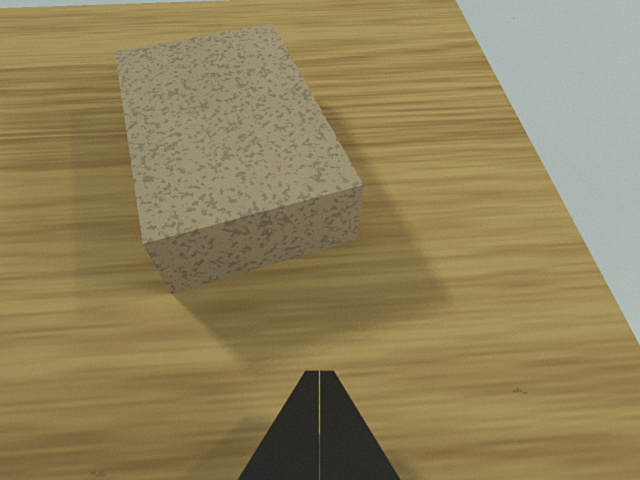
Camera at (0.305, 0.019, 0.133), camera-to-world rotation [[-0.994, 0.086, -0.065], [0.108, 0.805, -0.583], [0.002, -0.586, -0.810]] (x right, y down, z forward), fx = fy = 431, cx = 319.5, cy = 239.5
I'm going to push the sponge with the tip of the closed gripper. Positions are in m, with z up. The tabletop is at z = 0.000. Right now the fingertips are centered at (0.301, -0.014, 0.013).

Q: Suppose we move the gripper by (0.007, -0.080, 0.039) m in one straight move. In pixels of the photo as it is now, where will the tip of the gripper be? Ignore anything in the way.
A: (268, 97)

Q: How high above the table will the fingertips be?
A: 0.051 m

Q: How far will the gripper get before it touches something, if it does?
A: All the way

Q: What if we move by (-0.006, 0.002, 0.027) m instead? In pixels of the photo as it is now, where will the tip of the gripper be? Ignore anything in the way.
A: (348, 370)
